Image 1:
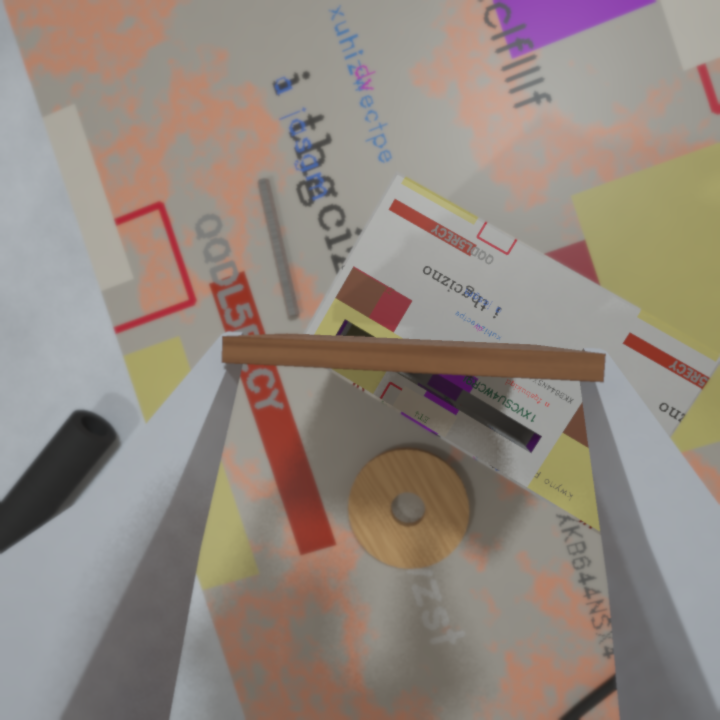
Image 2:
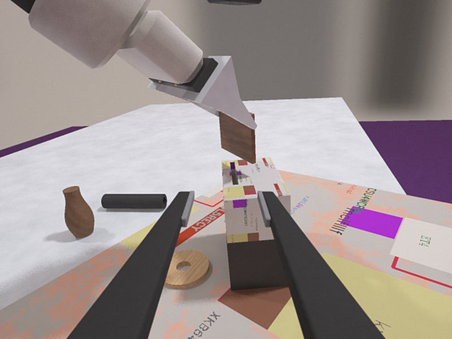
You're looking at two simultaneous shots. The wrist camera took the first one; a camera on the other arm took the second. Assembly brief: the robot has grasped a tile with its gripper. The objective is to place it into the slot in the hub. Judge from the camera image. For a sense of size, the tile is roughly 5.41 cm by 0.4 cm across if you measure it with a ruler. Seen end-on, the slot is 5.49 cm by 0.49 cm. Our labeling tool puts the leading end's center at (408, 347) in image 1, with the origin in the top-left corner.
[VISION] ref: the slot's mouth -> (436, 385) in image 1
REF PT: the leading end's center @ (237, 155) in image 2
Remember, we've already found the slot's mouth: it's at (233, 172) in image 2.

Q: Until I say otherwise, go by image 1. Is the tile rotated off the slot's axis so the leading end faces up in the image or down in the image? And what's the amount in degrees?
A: up, 1°

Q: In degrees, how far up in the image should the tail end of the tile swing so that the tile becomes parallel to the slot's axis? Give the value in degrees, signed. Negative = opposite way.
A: 1

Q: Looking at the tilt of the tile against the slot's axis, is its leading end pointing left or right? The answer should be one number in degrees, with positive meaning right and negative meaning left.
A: -2

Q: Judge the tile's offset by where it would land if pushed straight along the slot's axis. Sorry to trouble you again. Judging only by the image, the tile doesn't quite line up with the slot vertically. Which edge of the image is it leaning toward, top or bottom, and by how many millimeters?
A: Top, 9.3 mm

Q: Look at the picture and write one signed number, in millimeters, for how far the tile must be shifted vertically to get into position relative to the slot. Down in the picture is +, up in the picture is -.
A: +9.3 mm

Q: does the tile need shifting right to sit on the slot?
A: yes

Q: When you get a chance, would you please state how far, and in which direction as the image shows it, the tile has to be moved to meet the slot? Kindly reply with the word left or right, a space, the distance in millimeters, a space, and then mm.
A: right 6.5 mm

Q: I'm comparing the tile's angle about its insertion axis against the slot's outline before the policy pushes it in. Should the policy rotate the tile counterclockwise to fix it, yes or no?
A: No.

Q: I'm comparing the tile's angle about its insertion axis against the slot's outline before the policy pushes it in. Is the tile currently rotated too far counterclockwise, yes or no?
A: Yes.

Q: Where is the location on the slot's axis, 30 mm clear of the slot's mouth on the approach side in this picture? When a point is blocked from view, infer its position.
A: (439, 399)

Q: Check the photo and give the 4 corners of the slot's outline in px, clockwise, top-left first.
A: (344, 318), (542, 436), (531, 453), (335, 335)

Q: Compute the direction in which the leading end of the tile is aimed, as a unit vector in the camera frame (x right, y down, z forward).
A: [0.09, -0.06, 0.99]

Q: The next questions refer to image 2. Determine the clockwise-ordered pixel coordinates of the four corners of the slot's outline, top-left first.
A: (229, 162), (234, 161), (238, 184), (232, 185)

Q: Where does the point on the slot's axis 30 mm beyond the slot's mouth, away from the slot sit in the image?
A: (231, 140)

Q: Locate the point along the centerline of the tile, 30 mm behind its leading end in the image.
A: (235, 123)

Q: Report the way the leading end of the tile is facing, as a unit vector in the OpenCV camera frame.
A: [0.07, 0.91, 0.40]

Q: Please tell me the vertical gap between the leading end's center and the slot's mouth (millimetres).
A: 12.7 mm

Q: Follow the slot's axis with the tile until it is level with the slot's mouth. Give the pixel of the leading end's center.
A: (238, 167)

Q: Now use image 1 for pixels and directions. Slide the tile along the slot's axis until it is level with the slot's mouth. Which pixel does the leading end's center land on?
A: (409, 346)
